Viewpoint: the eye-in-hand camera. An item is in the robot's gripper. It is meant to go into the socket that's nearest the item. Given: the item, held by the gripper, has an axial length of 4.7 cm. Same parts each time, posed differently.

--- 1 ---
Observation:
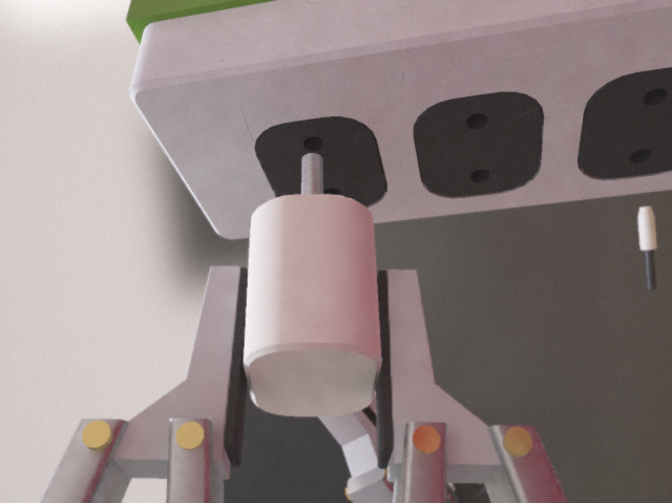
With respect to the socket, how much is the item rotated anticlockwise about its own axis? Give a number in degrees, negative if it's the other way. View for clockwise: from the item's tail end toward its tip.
-13.4

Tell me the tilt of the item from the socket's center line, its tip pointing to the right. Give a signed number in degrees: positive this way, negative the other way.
-1.7

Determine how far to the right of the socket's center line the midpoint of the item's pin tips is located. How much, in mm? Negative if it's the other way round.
-2.4

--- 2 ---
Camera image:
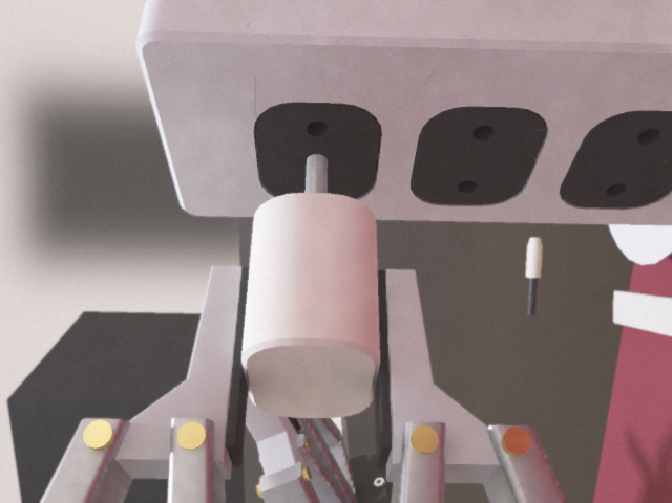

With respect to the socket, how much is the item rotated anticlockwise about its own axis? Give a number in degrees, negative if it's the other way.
0.0

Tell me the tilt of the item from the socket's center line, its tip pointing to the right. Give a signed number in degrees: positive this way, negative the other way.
0.0

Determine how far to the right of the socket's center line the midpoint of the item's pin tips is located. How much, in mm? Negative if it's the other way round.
0.0
